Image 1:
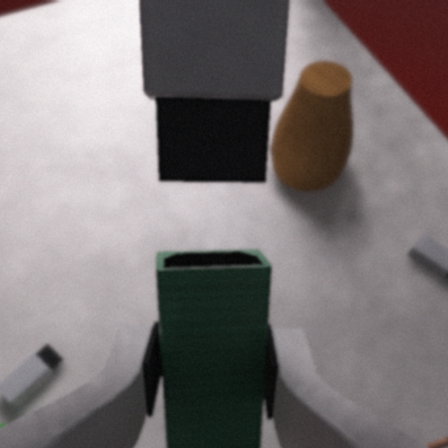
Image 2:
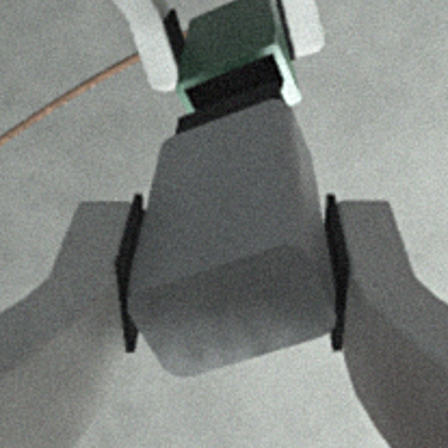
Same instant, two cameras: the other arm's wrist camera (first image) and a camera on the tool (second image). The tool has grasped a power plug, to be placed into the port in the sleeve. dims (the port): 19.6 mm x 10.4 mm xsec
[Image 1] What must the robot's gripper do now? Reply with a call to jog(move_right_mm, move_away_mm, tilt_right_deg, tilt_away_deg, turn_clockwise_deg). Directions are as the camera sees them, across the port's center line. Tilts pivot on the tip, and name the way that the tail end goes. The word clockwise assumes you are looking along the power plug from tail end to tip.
jog(0.1, 0.8, -1, 0, -1)
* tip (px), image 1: [210, 179]
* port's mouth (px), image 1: [211, 258]
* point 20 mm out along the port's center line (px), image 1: [211, 153]
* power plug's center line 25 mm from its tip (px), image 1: [212, 18]
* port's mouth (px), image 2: [238, 93]
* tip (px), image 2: [237, 121]
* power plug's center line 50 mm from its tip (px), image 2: [232, 301]
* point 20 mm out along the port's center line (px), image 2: [238, 136]
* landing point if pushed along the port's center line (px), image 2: [237, 89]
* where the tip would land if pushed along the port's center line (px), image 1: [210, 259]
